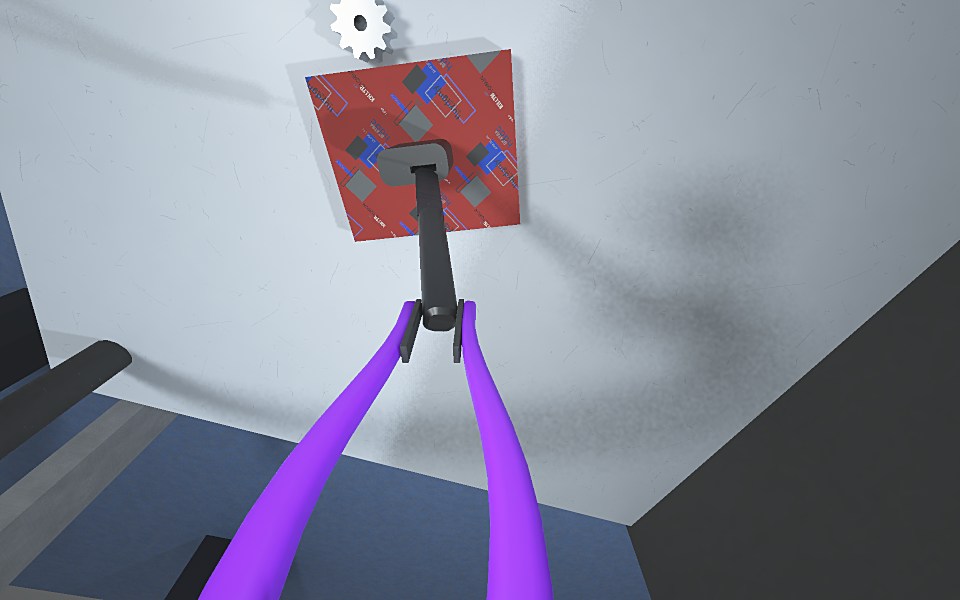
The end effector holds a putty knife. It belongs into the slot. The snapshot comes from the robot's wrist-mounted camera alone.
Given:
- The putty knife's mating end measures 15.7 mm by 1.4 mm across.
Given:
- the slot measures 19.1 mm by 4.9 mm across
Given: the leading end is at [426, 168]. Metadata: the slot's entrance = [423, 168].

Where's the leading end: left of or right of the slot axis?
right

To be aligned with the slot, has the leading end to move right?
no

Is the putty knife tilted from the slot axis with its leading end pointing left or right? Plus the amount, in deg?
9.2° left

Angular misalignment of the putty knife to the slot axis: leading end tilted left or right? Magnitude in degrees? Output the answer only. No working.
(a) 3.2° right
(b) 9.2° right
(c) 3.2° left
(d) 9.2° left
d

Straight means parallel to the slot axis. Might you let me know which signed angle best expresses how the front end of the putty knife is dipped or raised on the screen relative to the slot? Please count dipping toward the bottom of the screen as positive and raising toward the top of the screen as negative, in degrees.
-14.8°

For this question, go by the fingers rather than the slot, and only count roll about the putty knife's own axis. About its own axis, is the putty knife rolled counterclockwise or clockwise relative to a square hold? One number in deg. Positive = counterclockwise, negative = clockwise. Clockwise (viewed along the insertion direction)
-15.2

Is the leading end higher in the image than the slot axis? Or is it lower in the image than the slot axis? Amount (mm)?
0.1 mm higher

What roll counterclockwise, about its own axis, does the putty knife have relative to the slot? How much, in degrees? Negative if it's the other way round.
-19.9

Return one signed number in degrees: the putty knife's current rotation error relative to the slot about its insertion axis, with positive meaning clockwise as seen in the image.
19.9

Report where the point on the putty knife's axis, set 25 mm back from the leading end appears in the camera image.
[427, 184]

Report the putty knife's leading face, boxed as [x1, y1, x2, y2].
[420, 167, 431, 170]

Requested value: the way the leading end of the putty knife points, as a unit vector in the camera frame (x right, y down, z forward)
[-0.15, -0.69, 0.71]

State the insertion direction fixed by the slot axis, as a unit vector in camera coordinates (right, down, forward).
[0.01, -0.49, 0.87]

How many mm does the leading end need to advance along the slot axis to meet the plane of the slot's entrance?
Hard to tell from nearly end-on: about 0 to 22 mm. A look from the side would help.

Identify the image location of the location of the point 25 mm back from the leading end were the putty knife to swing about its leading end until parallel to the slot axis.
[420, 174]

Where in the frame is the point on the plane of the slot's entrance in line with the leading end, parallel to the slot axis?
[426, 168]
